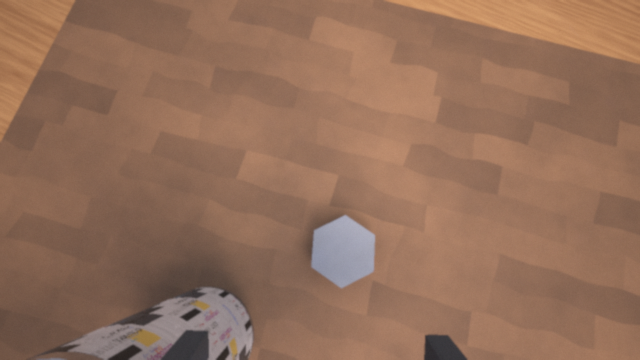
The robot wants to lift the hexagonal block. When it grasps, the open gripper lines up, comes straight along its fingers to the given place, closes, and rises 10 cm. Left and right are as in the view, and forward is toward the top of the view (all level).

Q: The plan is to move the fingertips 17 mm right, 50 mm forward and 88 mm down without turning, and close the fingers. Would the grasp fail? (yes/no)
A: yes
